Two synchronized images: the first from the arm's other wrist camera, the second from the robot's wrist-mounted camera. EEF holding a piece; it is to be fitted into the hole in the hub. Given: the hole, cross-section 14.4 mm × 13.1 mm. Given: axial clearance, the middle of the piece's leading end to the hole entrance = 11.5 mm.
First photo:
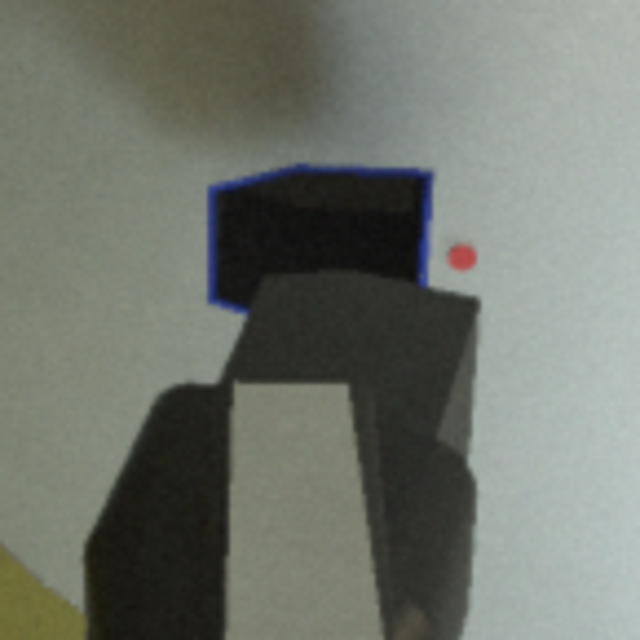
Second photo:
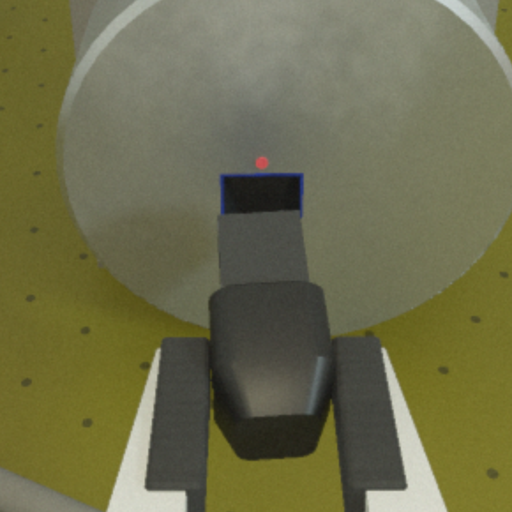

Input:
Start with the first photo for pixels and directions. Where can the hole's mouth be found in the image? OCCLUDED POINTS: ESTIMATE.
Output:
(317, 249)

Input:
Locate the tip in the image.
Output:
(369, 349)

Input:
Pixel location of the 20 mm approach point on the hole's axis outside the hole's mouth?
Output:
(313, 448)

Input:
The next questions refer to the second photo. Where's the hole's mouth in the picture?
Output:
(261, 209)

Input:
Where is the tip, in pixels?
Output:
(257, 238)

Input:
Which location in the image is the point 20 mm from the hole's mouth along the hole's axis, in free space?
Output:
(265, 292)

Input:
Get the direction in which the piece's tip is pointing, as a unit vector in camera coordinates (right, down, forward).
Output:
[-0.07, -0.66, 0.74]

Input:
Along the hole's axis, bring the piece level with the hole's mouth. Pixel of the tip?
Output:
(256, 193)

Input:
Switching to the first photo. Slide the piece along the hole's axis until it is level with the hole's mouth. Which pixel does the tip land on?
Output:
(368, 240)

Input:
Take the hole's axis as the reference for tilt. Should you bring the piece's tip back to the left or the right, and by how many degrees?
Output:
The left, 15°

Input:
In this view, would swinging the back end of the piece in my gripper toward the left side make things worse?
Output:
Yes

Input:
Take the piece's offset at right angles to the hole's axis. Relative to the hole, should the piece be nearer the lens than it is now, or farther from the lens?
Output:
Farther

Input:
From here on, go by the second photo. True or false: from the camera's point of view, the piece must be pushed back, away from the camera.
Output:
True

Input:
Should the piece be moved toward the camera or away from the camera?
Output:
away from the camera

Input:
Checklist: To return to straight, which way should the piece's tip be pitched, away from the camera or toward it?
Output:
The tip should be pitched 15° away from the camera.

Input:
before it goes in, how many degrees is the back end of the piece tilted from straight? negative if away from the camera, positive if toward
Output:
-15°
